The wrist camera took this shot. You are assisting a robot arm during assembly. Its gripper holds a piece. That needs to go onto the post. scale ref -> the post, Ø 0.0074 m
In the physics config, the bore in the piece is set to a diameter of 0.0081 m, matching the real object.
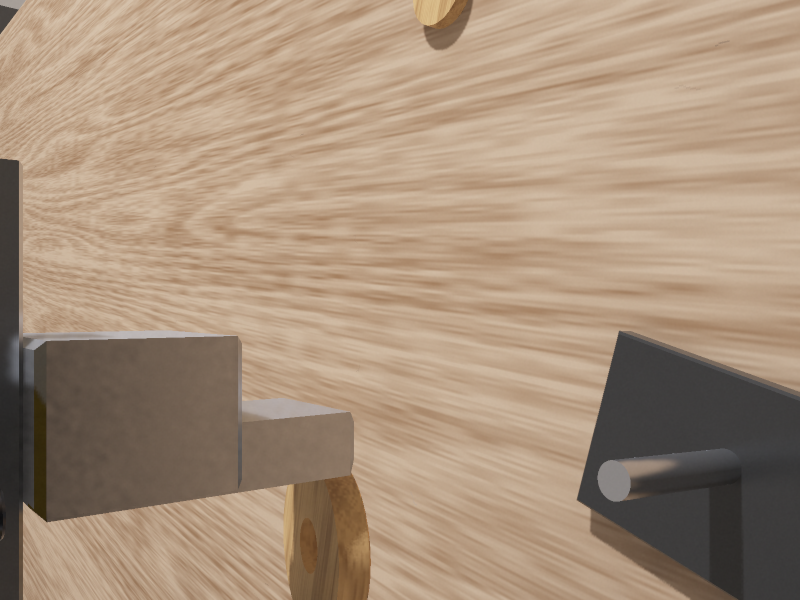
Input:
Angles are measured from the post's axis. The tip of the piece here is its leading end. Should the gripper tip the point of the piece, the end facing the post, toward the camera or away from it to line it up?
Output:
Away from it
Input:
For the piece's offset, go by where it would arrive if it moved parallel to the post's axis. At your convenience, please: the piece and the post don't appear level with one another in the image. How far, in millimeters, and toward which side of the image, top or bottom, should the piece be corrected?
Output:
Toward the top, 3.5 mm
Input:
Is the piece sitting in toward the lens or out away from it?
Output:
out
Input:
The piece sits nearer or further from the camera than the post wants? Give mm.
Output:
Further, 12.2 mm.
